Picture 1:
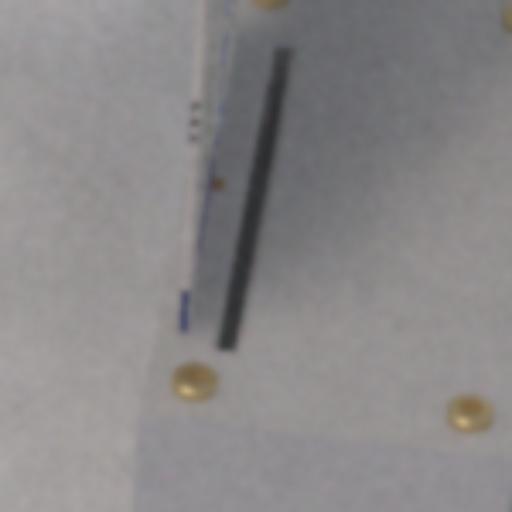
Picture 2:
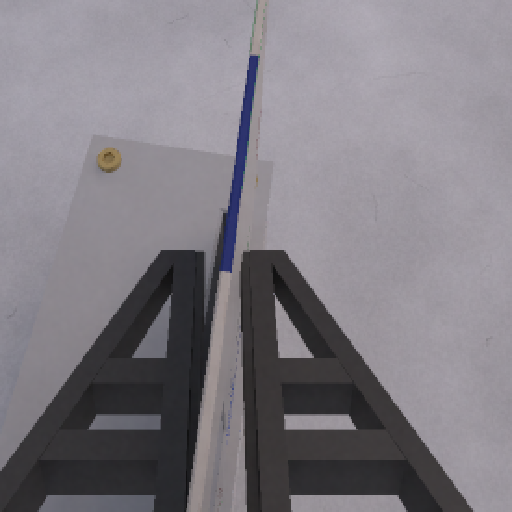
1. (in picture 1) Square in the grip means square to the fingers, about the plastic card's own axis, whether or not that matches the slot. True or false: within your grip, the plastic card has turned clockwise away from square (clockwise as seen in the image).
True
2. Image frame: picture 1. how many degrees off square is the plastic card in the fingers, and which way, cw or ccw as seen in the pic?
8° cw
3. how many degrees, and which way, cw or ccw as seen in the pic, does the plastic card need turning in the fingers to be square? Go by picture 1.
8° ccw
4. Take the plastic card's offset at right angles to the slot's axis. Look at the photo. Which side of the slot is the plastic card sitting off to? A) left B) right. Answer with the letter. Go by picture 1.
A
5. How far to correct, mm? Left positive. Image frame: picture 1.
-6 mm
